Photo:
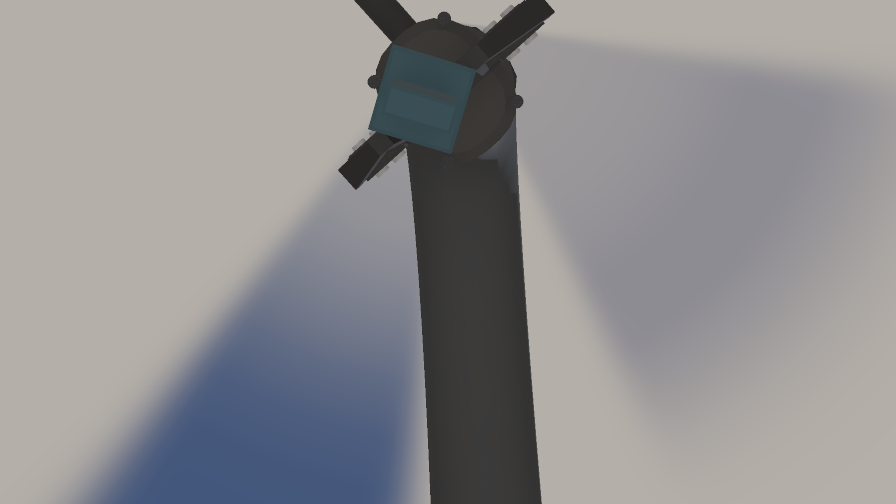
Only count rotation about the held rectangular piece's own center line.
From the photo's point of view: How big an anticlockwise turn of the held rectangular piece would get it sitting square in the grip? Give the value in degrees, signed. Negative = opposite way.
-31.6
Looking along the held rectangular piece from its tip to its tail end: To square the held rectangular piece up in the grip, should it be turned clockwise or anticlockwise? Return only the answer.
Clockwise
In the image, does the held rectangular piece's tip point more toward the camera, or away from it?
Toward
